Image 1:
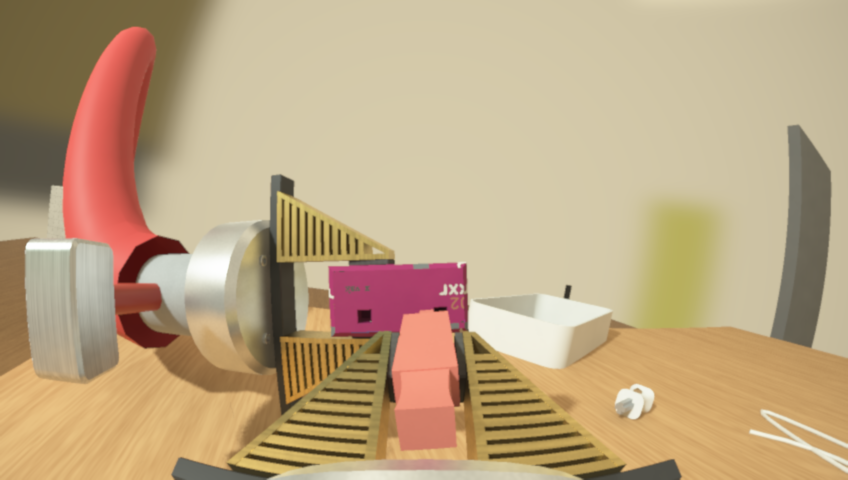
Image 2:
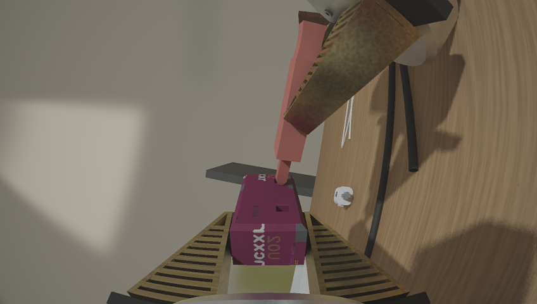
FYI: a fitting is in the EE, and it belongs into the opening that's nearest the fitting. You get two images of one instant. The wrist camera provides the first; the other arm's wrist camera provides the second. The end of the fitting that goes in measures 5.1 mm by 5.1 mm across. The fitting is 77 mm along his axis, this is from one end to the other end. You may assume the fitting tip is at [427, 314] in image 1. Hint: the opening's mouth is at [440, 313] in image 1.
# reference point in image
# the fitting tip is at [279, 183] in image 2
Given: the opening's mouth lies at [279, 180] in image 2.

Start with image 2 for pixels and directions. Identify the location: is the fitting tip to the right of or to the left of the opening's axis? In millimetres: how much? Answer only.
Right, 0.1 mm
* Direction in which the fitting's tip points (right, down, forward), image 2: [-0.17, 0.92, 0.35]
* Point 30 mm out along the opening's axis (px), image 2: [280, 123]
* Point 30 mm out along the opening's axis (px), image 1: [453, 325]
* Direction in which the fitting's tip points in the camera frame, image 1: [0.01, -0.10, 0.99]

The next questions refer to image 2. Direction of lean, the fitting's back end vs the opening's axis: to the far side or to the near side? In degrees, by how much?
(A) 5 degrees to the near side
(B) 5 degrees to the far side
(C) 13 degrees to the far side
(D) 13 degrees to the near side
A
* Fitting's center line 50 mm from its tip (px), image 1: [426, 371]
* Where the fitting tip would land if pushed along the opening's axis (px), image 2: [279, 184]

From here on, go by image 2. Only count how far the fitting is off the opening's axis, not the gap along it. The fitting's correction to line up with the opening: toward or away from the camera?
Away

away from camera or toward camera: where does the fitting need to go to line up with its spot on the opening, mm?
away from camera, 5.4 mm

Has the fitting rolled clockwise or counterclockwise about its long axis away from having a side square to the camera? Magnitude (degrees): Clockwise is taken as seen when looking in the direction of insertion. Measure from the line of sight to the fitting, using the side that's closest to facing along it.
Hard to tell from this view: probably between 2 degrees clockwise and 44 degrees counterclockwise. A closer look or another angle would help.

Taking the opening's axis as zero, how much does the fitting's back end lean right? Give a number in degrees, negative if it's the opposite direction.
+10

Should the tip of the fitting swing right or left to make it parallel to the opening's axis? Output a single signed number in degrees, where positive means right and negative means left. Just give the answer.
+10

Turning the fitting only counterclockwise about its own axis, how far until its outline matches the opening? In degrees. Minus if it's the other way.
-4
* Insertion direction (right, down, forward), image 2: [0.00, 0.97, 0.26]
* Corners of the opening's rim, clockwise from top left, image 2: [274, 178], [284, 178], [285, 182], [274, 182]
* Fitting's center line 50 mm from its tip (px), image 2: [301, 83]
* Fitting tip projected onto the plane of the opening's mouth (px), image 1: [426, 314]
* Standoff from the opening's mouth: 0.5 mm

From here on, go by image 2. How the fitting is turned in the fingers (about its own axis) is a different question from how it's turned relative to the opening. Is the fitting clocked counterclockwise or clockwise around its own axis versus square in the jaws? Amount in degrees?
Counterclockwise, 5 degrees

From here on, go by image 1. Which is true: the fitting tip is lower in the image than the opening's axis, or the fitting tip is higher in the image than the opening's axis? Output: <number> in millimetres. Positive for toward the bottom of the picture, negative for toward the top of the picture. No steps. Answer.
0.0

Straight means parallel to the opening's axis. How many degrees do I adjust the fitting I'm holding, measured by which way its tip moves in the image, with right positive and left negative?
-5°

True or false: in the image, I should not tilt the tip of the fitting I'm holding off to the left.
False
